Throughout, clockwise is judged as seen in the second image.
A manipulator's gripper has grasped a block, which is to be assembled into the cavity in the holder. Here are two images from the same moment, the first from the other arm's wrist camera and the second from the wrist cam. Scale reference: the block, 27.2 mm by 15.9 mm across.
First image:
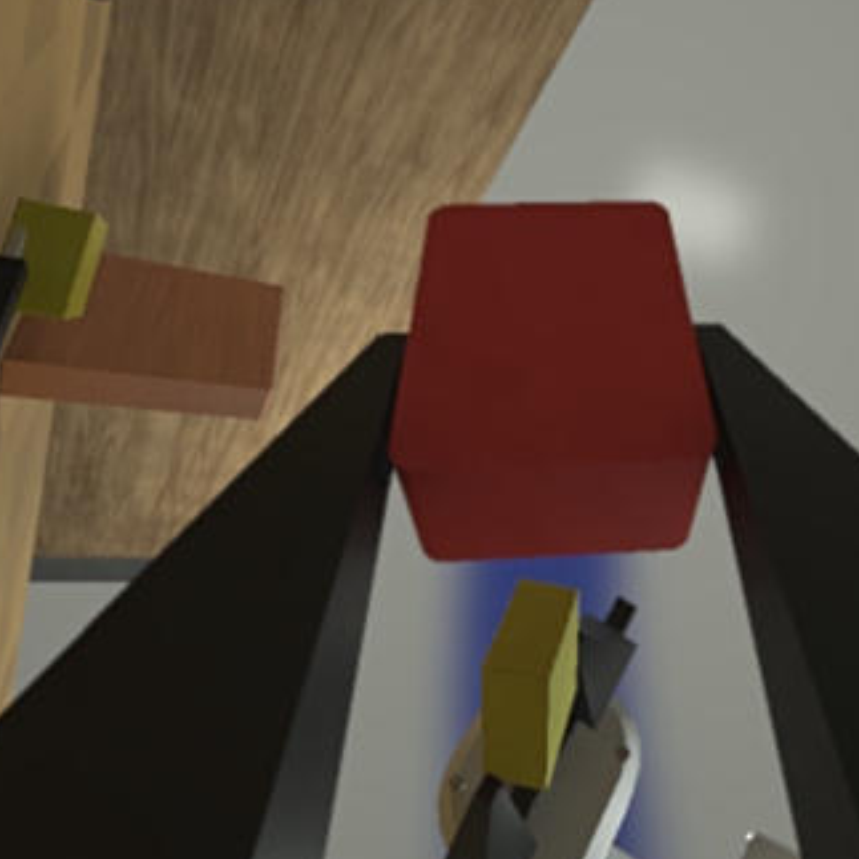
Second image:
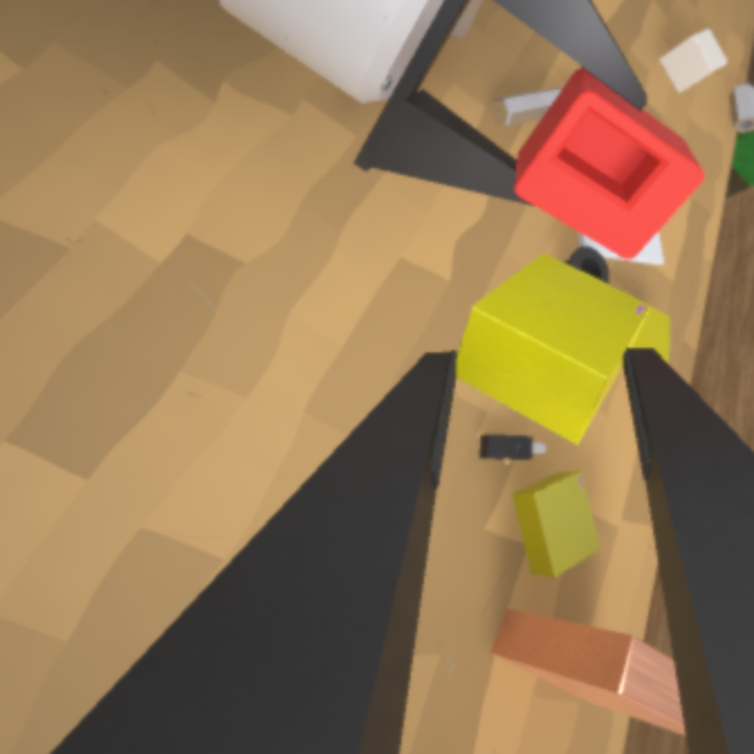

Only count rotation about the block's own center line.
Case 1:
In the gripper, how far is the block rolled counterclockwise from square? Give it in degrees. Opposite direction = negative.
-20
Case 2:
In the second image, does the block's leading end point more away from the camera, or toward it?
Away
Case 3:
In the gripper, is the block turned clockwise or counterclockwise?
Clockwise
